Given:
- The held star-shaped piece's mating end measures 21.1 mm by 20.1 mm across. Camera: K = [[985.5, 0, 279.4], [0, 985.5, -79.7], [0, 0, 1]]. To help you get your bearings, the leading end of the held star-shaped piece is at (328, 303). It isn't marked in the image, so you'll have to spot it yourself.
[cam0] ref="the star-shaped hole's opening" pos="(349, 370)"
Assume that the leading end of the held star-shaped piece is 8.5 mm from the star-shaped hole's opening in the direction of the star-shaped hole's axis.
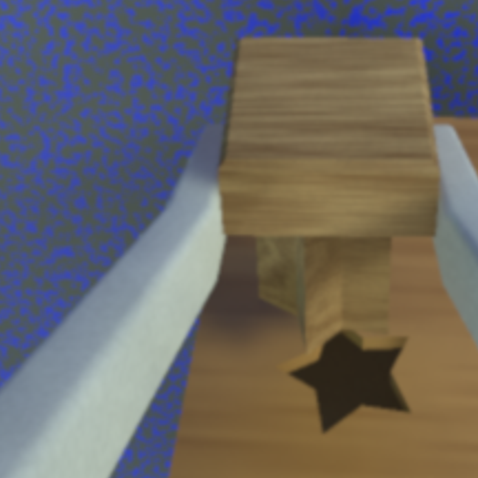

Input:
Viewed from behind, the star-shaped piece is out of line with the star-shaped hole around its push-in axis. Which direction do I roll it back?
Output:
Clockwise

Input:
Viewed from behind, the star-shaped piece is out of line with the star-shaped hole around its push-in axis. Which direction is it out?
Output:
Counterclockwise

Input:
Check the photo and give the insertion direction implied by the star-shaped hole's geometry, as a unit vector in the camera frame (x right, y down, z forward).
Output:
[0.04, 0.89, 0.46]

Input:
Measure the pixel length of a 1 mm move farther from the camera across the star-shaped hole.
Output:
5.5

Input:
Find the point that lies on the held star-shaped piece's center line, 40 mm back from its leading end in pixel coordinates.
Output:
(328, 108)

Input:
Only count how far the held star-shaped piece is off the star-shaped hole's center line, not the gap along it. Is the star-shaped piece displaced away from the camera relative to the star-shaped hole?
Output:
Yes

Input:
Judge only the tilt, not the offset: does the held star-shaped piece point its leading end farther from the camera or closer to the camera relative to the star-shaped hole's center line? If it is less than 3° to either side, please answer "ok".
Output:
ok

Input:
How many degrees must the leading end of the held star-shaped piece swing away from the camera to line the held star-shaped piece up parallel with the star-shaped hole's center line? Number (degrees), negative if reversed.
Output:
-1

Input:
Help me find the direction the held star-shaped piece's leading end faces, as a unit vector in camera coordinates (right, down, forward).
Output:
[0.03, 0.87, 0.49]

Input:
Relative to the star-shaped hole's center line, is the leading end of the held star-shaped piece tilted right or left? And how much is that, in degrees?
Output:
left, 1°

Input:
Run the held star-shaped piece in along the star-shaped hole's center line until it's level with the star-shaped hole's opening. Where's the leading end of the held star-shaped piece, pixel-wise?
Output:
(330, 339)

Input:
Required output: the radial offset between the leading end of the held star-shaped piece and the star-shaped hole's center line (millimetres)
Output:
6 mm
